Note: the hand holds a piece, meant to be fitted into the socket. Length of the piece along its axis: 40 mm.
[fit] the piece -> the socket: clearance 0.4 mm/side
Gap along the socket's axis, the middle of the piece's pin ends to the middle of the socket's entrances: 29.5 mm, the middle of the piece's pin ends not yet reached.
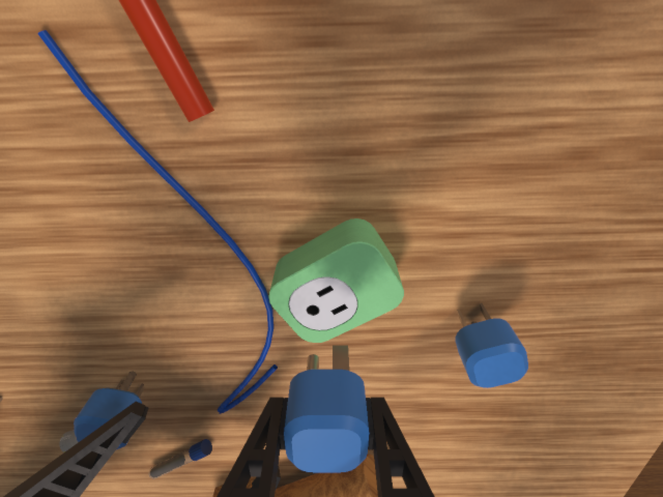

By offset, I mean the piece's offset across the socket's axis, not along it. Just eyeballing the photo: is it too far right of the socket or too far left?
It's too far right.

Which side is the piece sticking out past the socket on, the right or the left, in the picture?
right

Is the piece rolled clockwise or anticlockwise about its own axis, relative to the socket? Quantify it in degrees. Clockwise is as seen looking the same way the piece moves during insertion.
Clockwise, 32 degrees

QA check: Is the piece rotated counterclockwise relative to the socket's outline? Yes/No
No

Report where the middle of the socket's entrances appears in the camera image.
x=323, y=305

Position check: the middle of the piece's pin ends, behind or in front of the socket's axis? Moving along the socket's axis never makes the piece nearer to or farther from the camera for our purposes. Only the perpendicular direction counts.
Behind

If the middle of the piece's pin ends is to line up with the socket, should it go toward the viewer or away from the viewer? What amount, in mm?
Toward, 3.8 mm

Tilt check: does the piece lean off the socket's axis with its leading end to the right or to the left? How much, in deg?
0 degrees

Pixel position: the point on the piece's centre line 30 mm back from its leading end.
x=326, y=424

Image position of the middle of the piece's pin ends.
x=327, y=357

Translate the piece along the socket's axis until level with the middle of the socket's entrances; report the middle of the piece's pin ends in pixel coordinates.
x=328, y=311

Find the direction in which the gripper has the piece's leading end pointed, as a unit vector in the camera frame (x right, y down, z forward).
[0.00, -0.49, 0.87]
